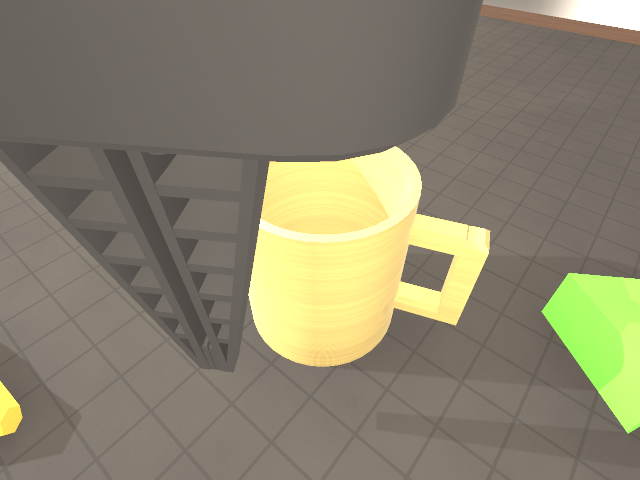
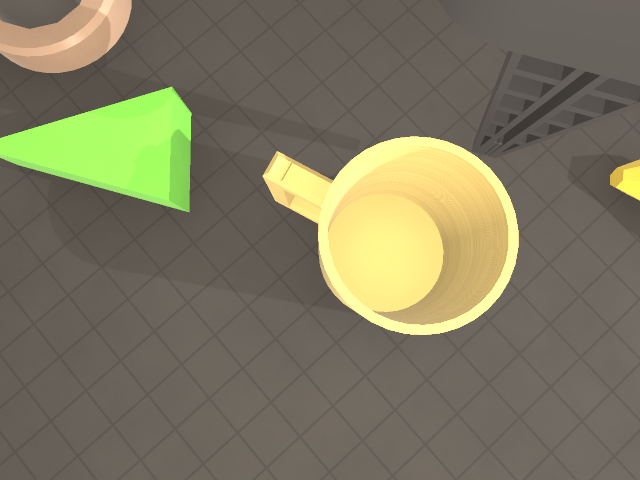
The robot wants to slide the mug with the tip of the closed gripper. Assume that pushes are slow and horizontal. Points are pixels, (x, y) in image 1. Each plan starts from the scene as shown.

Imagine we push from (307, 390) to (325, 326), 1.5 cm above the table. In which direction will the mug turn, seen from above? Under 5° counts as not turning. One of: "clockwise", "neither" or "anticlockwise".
neither

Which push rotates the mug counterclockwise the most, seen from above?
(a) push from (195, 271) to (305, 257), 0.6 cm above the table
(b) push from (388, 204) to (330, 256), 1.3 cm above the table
(b)

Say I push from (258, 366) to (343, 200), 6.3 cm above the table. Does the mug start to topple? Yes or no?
No
